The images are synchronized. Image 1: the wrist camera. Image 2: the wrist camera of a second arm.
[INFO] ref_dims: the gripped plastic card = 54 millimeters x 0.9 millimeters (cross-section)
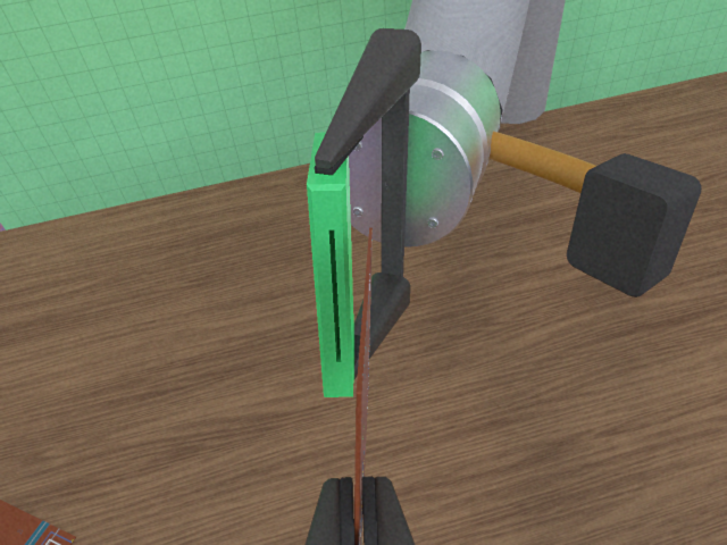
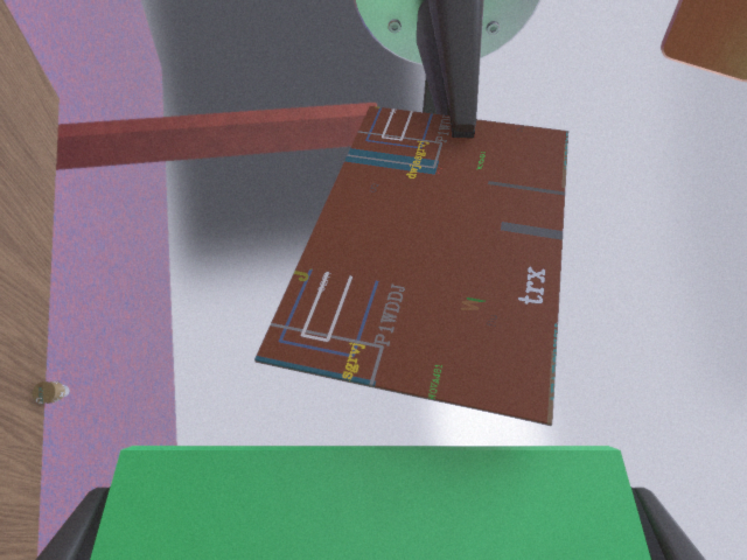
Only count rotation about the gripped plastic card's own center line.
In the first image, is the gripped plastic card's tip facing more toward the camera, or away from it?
Away

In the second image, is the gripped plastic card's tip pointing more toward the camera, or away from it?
Toward

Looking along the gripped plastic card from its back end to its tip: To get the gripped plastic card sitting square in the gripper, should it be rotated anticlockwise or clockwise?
Anticlockwise
